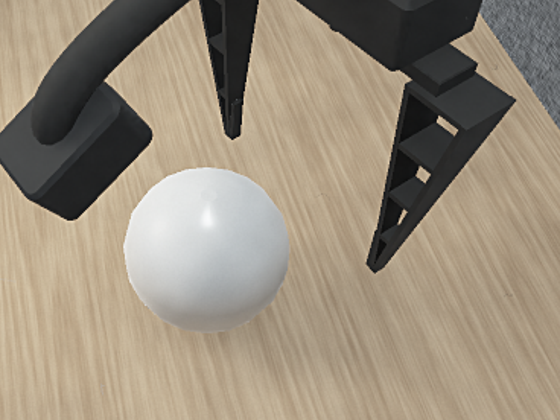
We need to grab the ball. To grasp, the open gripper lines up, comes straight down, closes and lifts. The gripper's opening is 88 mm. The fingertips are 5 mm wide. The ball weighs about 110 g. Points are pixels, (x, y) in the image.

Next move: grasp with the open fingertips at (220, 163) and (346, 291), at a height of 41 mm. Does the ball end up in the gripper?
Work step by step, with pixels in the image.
Way in: clear.
The fingers overlap it by 14 mm from their tips.
They only catch its edge, so the first finger pushes it aside.
Answer: No.
